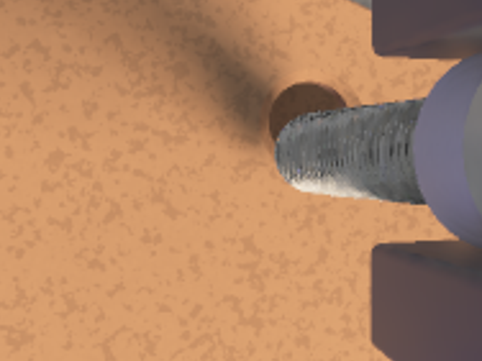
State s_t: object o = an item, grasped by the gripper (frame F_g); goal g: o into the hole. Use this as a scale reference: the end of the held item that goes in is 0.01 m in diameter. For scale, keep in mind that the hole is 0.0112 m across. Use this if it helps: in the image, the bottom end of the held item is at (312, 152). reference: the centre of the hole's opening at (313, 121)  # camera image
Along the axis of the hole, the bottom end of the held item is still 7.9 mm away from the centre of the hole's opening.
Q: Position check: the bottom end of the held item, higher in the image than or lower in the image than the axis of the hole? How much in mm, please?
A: lower, 4.1 mm

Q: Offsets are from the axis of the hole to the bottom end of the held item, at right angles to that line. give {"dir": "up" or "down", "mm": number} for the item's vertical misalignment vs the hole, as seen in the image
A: {"dir": "down", "mm": 4.1}

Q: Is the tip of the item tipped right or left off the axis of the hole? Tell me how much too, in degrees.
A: left, 3°

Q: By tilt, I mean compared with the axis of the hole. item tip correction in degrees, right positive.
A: 3

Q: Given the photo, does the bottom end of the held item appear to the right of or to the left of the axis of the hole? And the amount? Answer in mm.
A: left, 2.1 mm

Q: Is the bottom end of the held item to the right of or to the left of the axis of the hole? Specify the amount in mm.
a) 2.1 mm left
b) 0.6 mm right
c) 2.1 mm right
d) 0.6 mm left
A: a

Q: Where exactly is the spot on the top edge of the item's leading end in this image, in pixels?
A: (312, 114)

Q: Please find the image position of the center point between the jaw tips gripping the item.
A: (465, 149)

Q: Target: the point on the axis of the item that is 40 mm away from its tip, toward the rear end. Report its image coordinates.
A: (448, 150)

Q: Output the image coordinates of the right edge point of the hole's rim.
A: (353, 122)

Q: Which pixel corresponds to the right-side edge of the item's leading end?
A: (348, 152)

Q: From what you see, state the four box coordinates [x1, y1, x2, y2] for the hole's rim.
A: [271, 80, 353, 163]

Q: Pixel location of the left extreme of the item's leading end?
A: (273, 152)

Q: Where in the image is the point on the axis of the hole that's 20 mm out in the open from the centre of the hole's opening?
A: (357, 117)

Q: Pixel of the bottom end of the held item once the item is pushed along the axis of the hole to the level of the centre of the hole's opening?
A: (297, 152)

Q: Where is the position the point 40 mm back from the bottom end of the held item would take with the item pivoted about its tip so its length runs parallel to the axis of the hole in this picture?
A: (428, 153)

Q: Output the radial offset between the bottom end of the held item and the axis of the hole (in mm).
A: 4.6 mm
